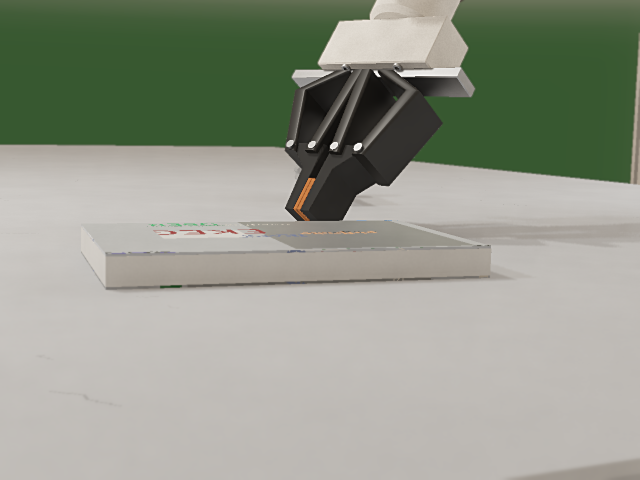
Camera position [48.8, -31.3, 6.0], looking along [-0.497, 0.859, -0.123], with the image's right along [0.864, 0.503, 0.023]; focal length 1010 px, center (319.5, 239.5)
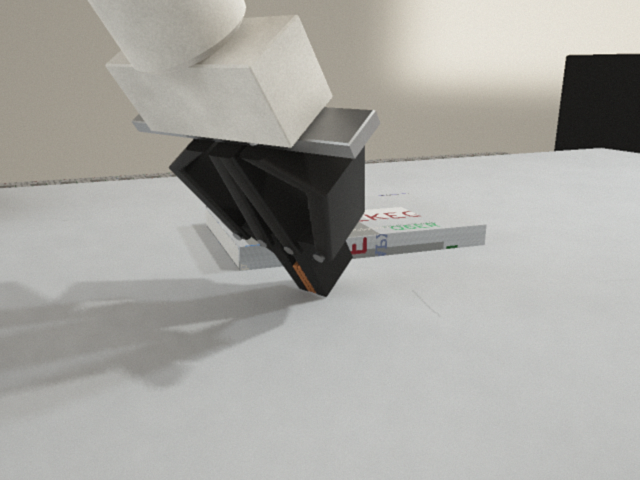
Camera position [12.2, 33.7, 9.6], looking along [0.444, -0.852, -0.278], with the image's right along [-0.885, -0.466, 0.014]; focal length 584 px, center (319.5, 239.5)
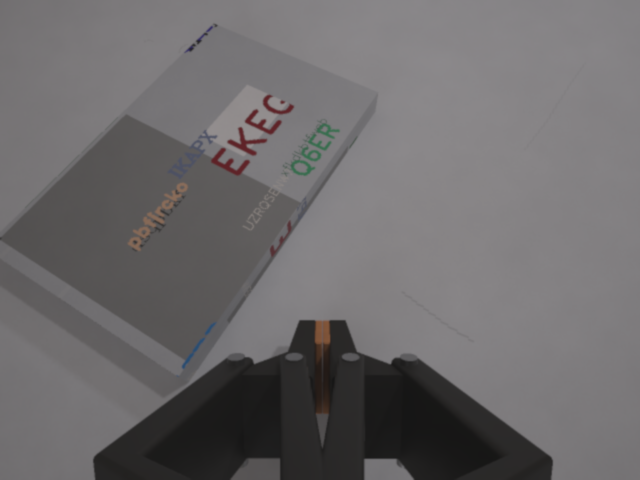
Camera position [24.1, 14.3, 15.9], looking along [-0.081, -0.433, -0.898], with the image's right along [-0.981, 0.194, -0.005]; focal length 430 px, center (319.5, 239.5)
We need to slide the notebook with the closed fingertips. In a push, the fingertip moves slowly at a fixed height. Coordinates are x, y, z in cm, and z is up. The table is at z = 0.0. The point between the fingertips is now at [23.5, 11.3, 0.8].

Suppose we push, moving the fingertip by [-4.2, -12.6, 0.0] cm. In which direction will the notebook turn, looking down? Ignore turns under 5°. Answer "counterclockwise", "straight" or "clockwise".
counterclockwise

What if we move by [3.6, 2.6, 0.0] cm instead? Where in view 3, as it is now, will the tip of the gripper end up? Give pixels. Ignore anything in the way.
[227, 458]

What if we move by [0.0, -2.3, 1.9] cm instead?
[308, 271]

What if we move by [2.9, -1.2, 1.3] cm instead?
[228, 324]

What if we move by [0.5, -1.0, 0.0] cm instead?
[303, 327]

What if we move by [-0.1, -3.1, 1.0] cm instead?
[308, 259]
